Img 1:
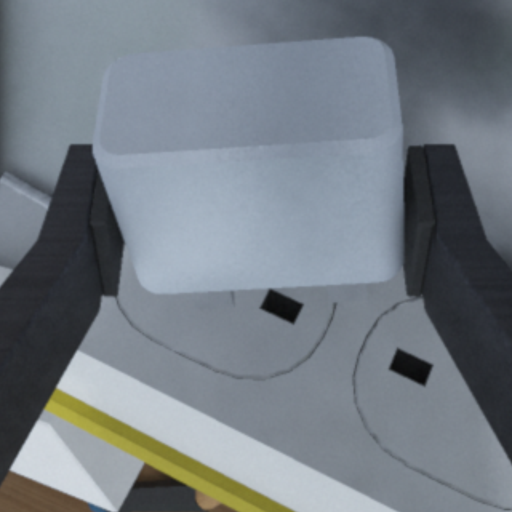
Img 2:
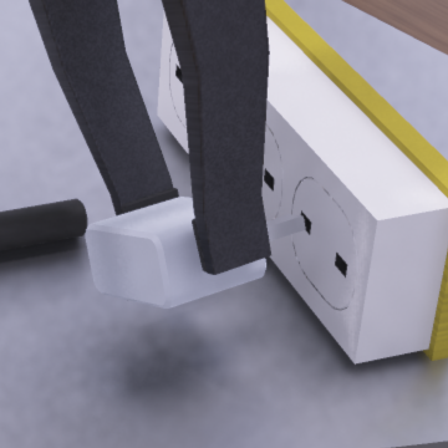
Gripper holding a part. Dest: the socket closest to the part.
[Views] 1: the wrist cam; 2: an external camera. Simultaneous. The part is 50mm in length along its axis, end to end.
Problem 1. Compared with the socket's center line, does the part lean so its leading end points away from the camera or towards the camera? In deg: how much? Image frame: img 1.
3 deg towards
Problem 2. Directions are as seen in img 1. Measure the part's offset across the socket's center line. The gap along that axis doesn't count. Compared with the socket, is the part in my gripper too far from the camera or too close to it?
It's too close to the camera.
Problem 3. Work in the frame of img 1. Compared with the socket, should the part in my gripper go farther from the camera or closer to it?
It should go farther from the camera.
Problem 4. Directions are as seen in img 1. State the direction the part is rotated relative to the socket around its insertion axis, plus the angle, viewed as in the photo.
counterclockwise, 25°
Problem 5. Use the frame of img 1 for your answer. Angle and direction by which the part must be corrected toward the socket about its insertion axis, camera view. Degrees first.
25° clockwise
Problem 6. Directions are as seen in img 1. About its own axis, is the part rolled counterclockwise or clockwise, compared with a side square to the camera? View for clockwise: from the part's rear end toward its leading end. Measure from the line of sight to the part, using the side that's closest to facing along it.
Clockwise
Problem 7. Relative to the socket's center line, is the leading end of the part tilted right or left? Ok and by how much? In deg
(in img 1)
11 deg right
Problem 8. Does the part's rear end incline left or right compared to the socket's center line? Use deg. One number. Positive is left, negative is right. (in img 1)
11
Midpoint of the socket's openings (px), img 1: (225, 280)
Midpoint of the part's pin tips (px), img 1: (281, 295)
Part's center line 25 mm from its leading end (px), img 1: (265, 206)
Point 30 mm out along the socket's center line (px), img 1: (235, 188)
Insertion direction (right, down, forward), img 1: [-0.08, 0.64, 0.76]
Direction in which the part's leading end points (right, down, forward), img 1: [0.11, 0.70, 0.71]
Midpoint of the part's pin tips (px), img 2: (275, 218)
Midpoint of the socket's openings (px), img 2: (323, 243)
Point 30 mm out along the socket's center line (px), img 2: (223, 261)
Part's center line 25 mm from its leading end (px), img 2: (201, 241)
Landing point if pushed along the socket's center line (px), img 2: (306, 213)
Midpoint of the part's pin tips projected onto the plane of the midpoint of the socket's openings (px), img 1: (276, 321)
